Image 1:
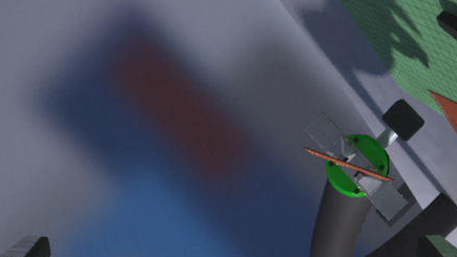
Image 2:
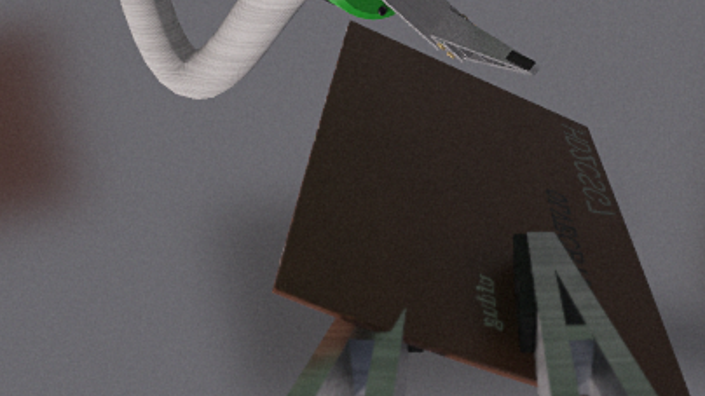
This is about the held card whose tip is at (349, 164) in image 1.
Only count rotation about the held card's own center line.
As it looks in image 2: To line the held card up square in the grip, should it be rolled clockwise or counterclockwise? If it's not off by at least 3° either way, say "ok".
Counterclockwise
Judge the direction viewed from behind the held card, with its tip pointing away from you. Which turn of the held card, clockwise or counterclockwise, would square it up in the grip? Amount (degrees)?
27° counterclockwise
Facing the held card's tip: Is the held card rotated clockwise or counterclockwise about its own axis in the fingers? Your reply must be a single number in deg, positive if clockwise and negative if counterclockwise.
-27
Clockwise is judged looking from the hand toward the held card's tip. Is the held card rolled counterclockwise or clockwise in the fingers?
Clockwise
